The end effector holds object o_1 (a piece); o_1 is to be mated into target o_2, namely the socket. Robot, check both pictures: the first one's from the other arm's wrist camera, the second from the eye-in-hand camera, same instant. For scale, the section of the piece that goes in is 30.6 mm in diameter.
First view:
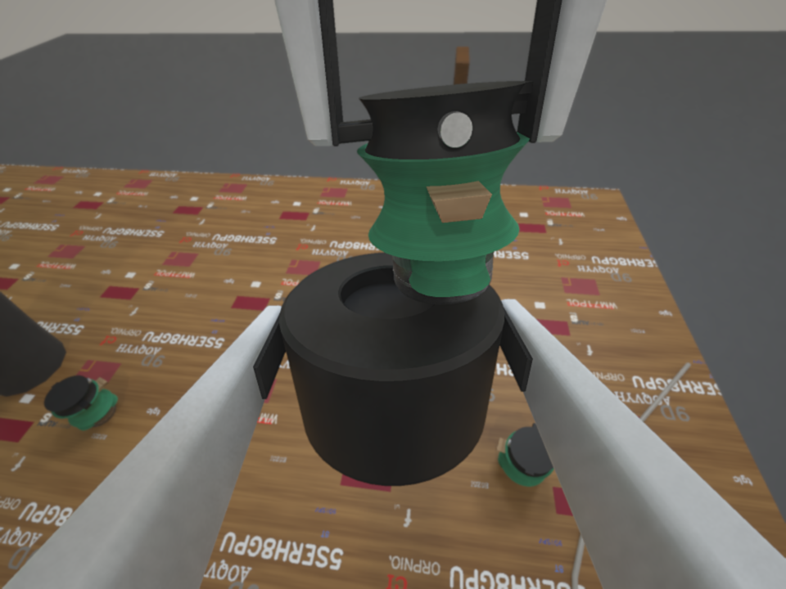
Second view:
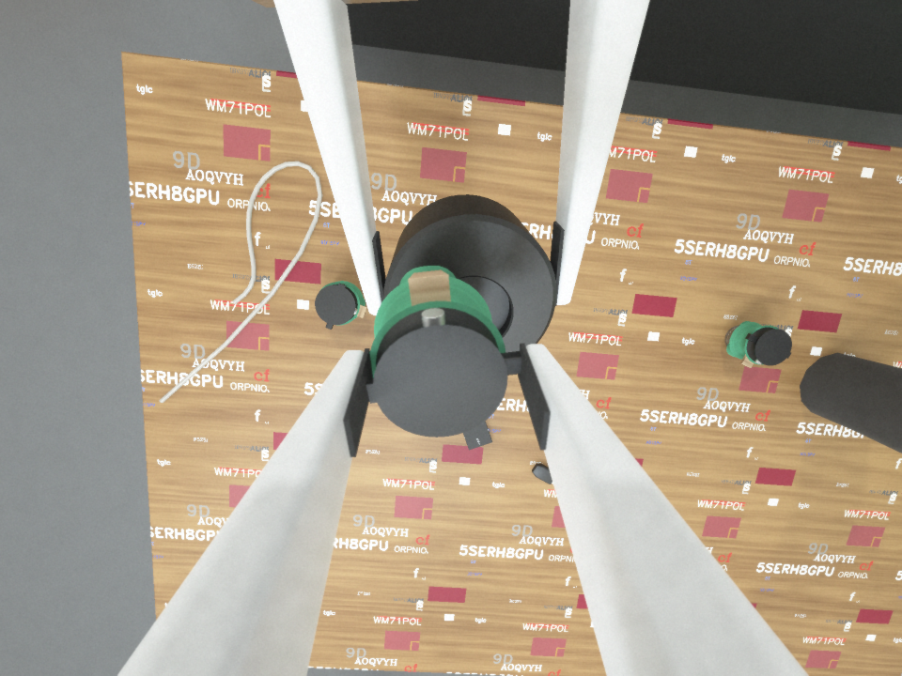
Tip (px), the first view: (442, 279)
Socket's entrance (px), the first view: (390, 288)
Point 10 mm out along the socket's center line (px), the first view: (389, 262)
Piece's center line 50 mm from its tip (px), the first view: (439, 101)
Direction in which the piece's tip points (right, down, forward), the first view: [0.09, 0.84, 0.54]
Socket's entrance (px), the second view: (472, 315)
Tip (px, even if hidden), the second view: (431, 312)
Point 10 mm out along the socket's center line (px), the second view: (474, 325)
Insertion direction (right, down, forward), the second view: [-0.03, -0.48, 0.87]
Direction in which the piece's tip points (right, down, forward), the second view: [-0.10, -0.48, 0.87]
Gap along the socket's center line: 6.2 mm
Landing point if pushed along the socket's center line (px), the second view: (431, 305)
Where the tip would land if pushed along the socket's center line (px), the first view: (441, 295)
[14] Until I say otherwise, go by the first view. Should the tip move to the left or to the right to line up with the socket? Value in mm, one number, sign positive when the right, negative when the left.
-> -17.2
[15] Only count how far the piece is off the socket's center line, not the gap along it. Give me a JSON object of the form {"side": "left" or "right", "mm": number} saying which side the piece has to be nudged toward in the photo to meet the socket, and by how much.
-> {"side": "left", "mm": 17.2}
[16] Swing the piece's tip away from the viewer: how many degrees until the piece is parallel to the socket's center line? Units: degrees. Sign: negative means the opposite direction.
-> 0
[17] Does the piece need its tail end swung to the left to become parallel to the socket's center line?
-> No
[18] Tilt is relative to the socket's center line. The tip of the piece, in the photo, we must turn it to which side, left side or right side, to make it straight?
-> left
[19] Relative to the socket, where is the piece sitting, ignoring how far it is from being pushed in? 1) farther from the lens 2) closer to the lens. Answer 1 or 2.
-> 2
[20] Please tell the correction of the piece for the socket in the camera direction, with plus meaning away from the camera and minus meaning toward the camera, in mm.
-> +4.0 mm
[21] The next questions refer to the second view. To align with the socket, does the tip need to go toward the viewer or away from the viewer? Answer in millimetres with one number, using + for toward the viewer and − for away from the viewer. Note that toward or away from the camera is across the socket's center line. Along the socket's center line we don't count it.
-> -5.7
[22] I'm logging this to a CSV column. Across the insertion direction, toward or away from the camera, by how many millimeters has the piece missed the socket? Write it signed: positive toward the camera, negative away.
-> 5.7
